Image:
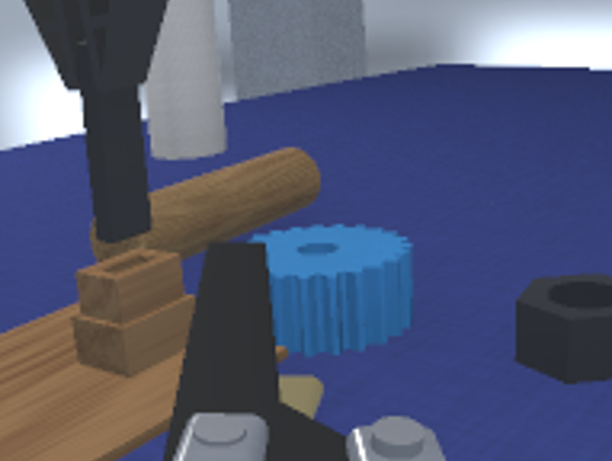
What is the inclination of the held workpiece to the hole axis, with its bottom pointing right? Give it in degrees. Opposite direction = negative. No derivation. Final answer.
0
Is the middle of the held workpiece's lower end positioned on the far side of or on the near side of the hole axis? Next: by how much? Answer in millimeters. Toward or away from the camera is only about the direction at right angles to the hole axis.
Can't tell exactly from this view: probably between 4 mm to the near side and 10 mm to the far side. I'd look again from closer, or from another side.
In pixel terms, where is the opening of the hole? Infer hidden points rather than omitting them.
(128, 263)
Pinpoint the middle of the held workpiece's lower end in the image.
(125, 236)
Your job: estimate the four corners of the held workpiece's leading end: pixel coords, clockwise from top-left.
(102, 242), (136, 230), (147, 231), (113, 243)
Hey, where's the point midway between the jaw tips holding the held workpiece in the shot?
(106, 87)
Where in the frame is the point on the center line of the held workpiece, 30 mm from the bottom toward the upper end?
(113, 124)
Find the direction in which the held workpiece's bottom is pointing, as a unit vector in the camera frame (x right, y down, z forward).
[0.07, 0.96, 0.26]
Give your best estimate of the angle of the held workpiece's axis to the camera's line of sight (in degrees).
76°
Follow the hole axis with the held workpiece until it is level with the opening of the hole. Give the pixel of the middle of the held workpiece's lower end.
(128, 262)
